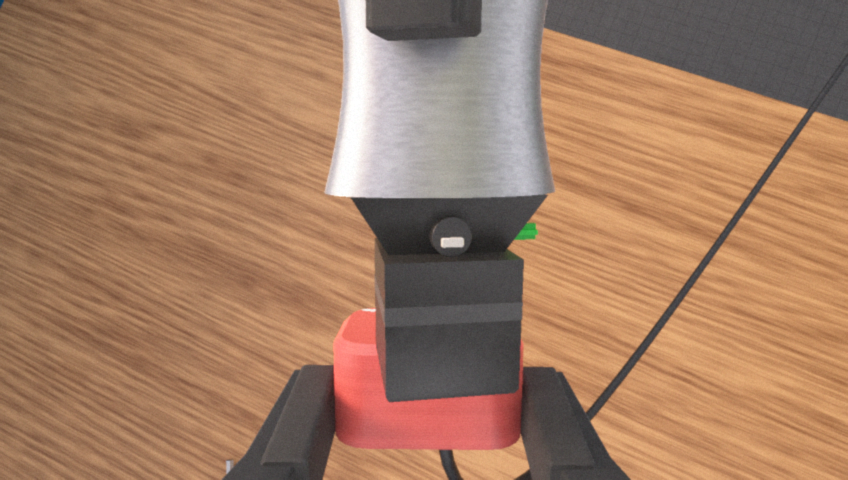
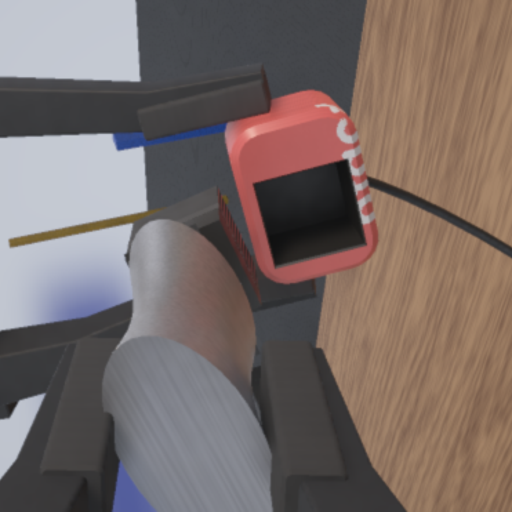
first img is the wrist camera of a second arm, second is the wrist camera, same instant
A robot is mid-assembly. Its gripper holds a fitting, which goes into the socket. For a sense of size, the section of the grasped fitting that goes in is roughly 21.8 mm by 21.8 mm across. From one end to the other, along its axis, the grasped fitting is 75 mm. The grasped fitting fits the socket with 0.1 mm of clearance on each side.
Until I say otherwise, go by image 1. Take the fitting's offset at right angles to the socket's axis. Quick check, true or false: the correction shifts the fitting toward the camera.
False
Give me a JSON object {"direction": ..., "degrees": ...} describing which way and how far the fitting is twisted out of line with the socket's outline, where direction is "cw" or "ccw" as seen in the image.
{"direction": "ccw", "degrees": 10}
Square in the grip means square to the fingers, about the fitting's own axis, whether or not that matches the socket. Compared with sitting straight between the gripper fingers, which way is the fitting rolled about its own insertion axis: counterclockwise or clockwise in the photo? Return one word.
counterclockwise
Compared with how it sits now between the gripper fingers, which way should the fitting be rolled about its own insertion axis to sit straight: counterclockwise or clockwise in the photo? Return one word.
clockwise
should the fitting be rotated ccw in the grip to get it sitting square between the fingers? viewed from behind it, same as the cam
no
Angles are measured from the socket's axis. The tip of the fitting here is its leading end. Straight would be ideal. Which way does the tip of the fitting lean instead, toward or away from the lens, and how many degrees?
Away from the lens, 2°
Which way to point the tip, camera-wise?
Toward the camera.
